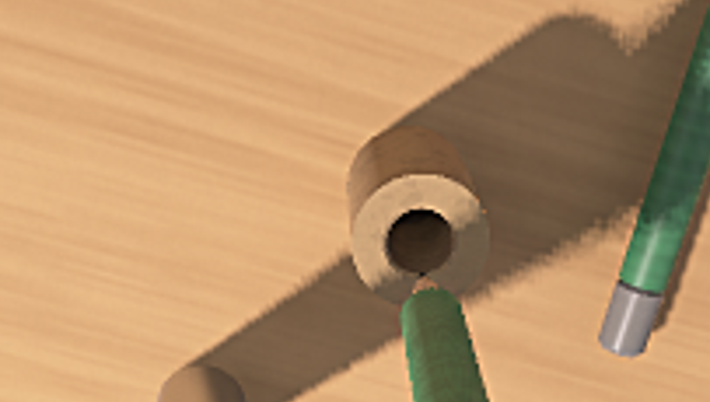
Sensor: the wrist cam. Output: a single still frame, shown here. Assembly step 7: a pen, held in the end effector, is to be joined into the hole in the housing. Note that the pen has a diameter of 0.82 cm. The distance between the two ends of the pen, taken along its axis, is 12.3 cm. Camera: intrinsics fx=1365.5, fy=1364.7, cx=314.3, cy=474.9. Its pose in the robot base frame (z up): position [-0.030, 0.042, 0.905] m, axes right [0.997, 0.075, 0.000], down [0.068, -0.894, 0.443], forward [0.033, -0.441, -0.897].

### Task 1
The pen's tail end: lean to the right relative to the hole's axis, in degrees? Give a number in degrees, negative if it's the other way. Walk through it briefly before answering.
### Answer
Leading end at [422, 275]
30 mm back along its center line: [439, 353]
If it were straight, that would be at [439, 353]
The difference has a component of 0.0 px to the right
At about 8.35 px/mm, that's 0.0 / 8.35 = 0.0 mm
Its tail end leans asin(0.0 / 30) = 0° that way
So: 0

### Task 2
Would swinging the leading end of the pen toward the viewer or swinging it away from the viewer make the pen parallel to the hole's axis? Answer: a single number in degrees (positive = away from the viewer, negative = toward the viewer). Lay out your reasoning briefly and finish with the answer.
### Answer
If it were straight, the pen would be seen about 18° from end-on
It's seen about 18° from end-on
Its tail end leans 18 - 18 = 0°
So: 0

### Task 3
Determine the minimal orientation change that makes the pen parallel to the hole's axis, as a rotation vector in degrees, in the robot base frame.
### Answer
[0, 0, 0]

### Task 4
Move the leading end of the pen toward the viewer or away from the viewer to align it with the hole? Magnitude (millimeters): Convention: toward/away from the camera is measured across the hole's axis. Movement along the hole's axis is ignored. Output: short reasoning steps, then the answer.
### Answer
Leading end at [422, 275], hole at [420, 242]
Gap along the axis ≈ 4.7 mm
Pushed straight in, it lands at [420, 265]
Its miss has a component of 21.7 px away from the viewer
Scale that way ≈ 6.74 px/mm
Offset = 21.7 / 6.74 = 3.2 mm
So: Toward, 3.2 mm

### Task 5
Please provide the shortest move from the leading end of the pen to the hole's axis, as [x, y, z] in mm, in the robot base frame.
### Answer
[-0.3, 3.3, 0.0]

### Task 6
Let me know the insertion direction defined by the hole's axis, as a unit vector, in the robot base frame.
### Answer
[0.00, 0.00, -1.00]
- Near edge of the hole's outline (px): [413, 210]
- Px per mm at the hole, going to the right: 7.1
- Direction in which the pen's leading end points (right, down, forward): [0.00, -0.44, 0.90]
